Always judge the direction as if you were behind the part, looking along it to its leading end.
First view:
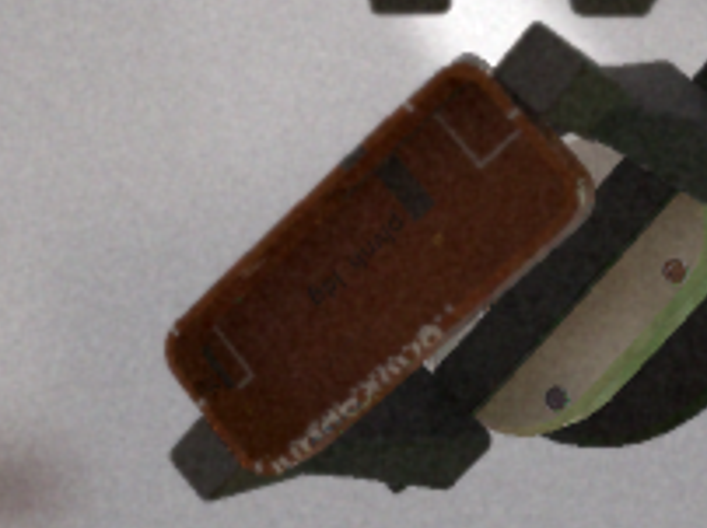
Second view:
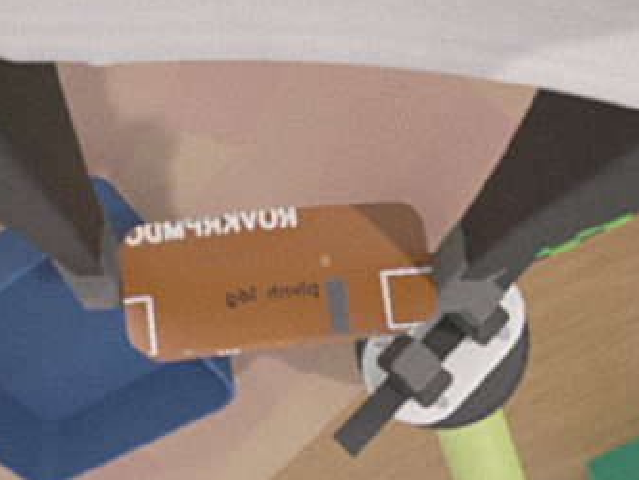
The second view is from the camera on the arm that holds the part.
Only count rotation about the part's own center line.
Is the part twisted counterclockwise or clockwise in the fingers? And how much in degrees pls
6.8° counterclockwise
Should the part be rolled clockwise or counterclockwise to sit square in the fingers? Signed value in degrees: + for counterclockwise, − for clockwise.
-6.8
